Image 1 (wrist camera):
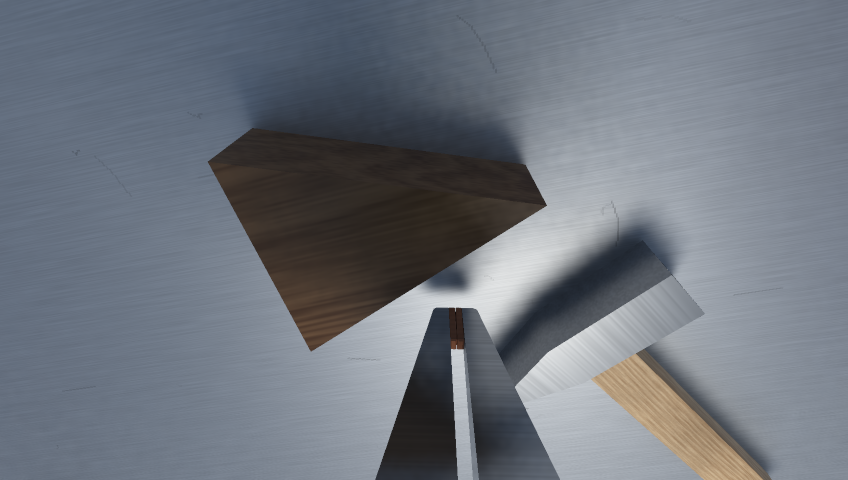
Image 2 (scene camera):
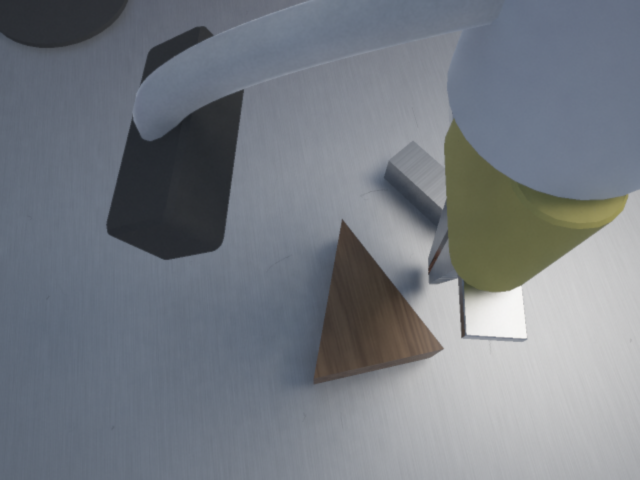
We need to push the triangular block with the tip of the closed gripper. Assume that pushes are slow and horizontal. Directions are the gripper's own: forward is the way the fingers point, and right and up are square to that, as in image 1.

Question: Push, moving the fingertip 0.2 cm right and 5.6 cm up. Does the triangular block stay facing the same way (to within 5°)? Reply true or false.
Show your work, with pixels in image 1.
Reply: The push goes from [454, 311] to [469, 169].
In image 1, it goes mostly up.
The center of mass is at [361, 223]. Projected to the push's height, it's at [364, 213].
The push's line passes right of the center of mass.
Pushing up, right of the center of mass, turns it counterclockwise.
Answer: false

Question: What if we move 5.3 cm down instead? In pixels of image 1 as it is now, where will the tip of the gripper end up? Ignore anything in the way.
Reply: [449, 407]

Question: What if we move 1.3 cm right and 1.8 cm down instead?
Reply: [486, 347]

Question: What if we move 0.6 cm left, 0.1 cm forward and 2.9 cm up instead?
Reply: [440, 243]
